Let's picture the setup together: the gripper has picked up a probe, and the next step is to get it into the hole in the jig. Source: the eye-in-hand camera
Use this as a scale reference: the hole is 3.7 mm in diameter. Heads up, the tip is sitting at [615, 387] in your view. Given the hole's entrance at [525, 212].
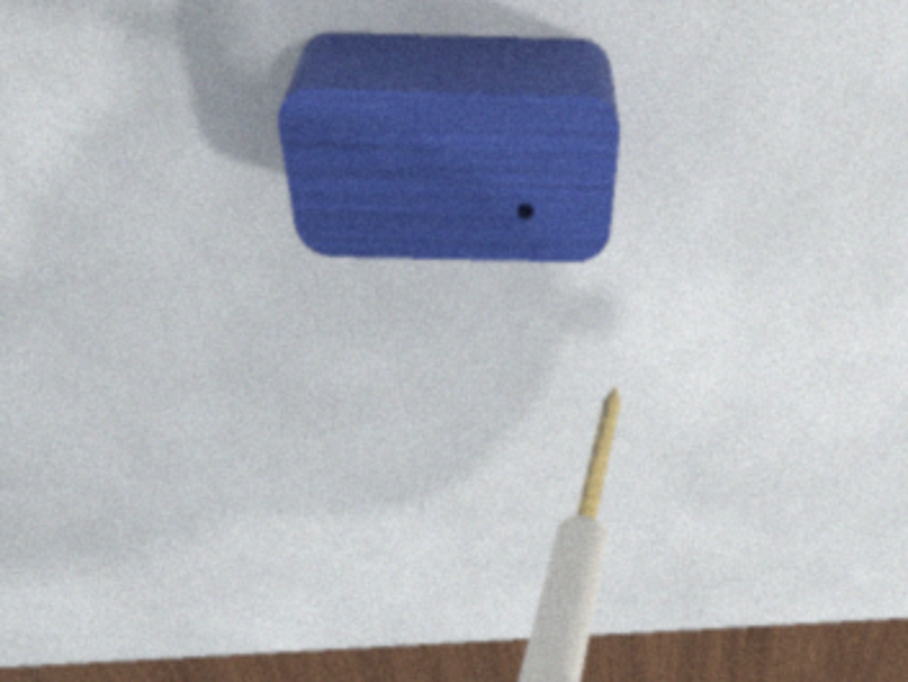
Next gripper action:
Tilt the probe's tail end 11 degrees to the right, pivoting on its tip. Move the probe 16.1 mm to the left and 5.9 mm toward the viewer. Then slide it straight in.
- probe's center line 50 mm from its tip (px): [569, 590]
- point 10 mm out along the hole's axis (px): [525, 236]
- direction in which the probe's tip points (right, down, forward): [0.20, -0.73, 0.65]
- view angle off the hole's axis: 28 degrees
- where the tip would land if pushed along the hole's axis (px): [600, 232]
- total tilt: 11 degrees
